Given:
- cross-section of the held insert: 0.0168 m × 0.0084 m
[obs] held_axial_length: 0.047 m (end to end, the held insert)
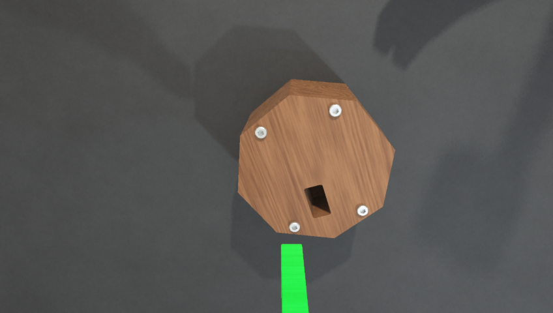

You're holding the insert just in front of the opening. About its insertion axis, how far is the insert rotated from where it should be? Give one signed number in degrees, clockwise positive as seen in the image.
+18°
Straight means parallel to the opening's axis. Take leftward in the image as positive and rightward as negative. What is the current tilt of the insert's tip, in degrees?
3°
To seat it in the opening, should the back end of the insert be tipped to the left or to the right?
left
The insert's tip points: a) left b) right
a
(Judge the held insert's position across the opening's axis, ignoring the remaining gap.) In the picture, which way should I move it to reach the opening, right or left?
right
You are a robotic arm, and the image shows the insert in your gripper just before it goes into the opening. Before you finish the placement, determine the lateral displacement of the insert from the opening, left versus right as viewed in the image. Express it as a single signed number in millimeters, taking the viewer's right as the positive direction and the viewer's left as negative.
-13 mm
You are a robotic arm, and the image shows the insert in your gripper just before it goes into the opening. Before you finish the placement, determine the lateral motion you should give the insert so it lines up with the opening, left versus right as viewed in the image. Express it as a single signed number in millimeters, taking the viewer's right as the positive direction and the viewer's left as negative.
+13 mm
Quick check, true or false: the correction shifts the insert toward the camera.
True
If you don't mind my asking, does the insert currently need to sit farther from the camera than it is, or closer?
closer
